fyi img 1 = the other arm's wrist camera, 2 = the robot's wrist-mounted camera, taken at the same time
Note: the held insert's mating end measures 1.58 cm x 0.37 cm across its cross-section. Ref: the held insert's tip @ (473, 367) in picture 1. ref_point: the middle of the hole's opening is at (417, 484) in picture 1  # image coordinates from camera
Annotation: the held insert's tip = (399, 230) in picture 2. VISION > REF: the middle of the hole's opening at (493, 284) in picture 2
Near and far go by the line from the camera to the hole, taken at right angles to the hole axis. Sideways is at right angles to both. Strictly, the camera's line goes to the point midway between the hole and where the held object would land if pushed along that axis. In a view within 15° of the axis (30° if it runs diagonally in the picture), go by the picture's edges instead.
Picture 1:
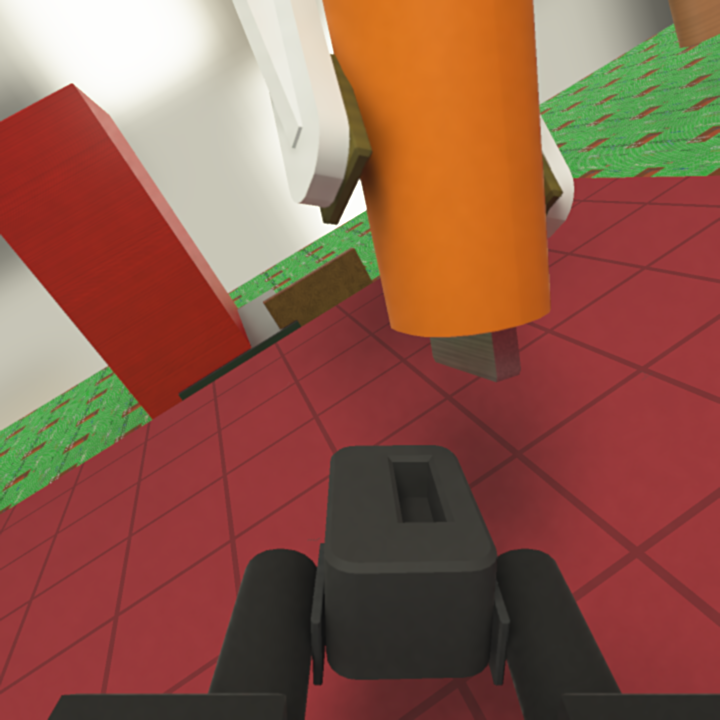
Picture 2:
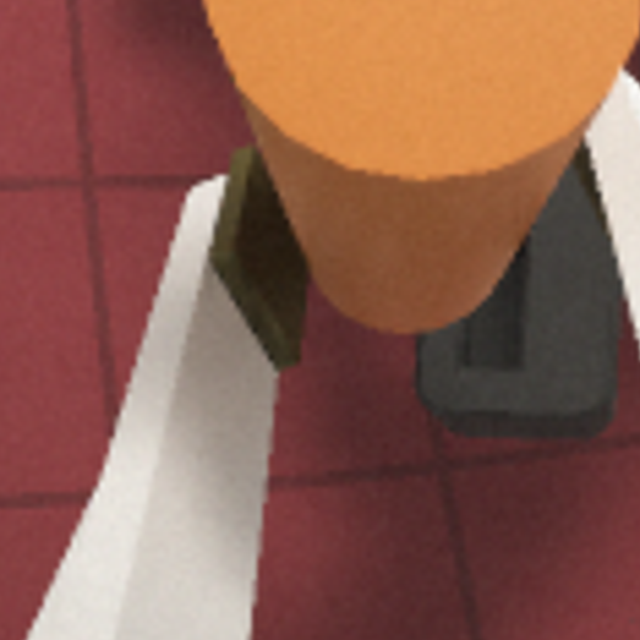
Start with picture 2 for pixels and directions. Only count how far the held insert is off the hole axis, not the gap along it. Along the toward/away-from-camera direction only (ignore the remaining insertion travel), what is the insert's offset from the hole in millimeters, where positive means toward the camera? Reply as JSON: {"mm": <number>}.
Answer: {"mm": -4.3}
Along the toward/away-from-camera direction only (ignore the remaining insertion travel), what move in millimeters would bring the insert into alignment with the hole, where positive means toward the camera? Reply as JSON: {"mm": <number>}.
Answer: {"mm": 4.3}
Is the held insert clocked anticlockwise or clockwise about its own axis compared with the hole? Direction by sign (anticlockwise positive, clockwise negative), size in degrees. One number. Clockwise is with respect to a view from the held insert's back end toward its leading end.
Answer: 21
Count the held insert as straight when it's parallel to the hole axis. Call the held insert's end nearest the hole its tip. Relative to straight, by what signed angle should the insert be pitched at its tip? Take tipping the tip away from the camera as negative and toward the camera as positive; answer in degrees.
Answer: +7°
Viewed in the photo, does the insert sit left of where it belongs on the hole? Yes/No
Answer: Yes
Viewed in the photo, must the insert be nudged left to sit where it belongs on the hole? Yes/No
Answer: No
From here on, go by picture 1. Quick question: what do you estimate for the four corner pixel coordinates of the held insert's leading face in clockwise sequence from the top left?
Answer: (435, 362), (455, 356), (519, 374), (496, 382)
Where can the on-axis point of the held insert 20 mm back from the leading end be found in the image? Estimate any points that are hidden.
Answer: (453, 220)
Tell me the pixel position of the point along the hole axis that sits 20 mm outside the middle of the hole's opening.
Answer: (420, 354)
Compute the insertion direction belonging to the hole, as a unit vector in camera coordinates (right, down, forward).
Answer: [0.00, 0.96, 0.27]
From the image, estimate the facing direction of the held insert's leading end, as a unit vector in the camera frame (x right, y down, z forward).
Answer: [0.18, 0.95, 0.24]
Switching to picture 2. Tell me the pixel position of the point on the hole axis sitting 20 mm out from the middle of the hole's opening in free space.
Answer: (471, 234)
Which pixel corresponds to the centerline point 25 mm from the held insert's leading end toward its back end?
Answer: (402, 158)
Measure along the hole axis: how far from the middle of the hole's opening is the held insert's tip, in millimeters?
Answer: 18.2 mm
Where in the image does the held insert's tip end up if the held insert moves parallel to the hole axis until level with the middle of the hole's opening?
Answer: (427, 275)
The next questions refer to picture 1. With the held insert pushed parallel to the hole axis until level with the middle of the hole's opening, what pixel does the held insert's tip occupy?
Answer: (467, 486)
